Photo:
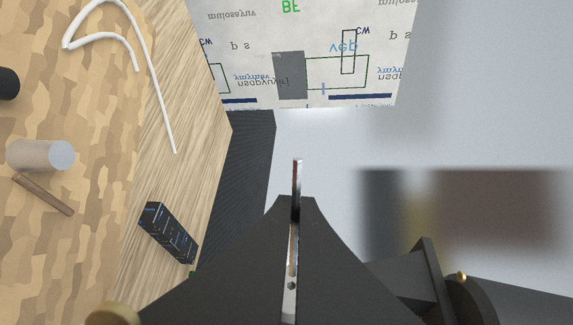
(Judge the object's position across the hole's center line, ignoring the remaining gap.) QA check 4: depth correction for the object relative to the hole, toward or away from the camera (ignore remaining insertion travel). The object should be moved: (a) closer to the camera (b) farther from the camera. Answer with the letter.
b
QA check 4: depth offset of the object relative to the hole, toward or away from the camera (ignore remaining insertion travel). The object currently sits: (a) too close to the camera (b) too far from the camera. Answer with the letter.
a
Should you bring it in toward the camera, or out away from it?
Out away from it
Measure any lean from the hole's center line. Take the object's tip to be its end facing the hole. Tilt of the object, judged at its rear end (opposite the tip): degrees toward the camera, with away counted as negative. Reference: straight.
-9.9°
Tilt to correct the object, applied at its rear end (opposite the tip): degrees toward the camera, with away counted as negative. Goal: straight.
9.9°
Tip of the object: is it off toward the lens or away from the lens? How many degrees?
Toward the lens, 9.9°
